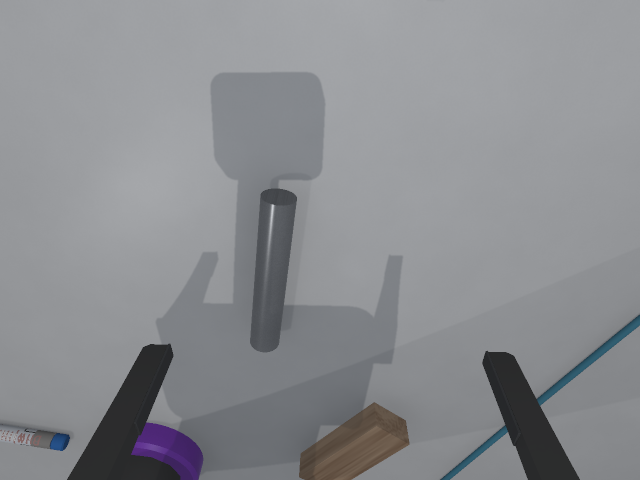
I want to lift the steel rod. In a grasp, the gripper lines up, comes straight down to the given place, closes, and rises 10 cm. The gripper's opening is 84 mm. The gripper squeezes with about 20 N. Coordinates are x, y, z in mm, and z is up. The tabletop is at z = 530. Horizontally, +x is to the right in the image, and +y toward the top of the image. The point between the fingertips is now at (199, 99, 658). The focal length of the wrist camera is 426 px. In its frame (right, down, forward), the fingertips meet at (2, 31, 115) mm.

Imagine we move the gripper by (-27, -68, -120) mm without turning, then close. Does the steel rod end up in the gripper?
Yes.

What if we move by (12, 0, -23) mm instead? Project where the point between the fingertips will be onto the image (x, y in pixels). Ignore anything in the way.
(364, 297)

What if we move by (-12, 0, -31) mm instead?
(292, 280)

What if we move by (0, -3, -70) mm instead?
(329, 229)

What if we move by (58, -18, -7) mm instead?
(519, 379)

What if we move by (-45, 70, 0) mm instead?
(87, 81)

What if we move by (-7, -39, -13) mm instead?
(307, 402)

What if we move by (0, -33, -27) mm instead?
(327, 360)
